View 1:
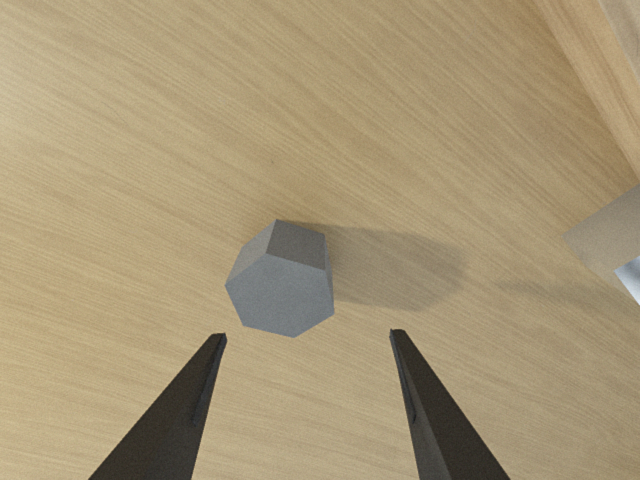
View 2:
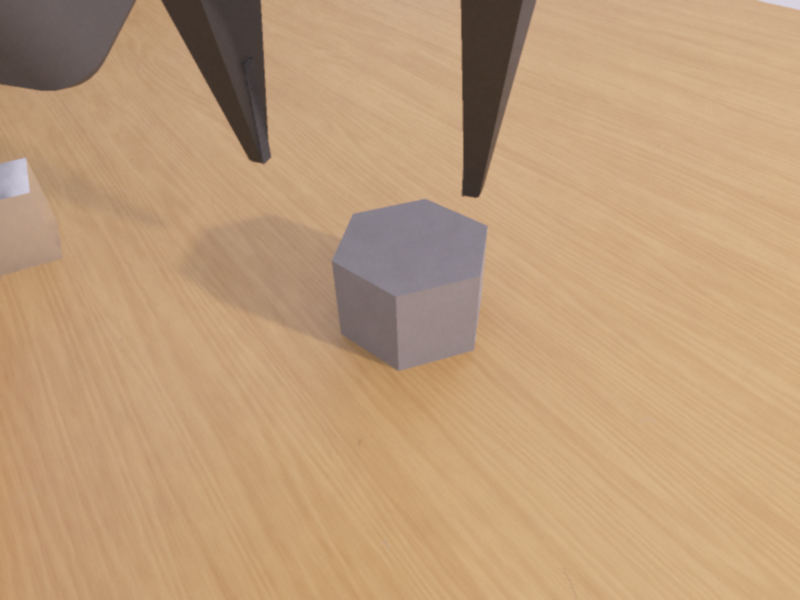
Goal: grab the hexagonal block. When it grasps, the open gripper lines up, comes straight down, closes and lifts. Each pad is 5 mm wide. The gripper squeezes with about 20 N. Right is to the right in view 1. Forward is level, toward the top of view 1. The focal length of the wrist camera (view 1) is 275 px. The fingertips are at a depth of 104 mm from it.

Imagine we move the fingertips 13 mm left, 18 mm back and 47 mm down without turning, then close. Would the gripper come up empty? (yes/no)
no

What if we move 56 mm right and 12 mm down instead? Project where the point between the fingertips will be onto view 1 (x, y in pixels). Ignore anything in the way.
(441, 311)

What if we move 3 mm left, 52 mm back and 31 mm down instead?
(306, 352)
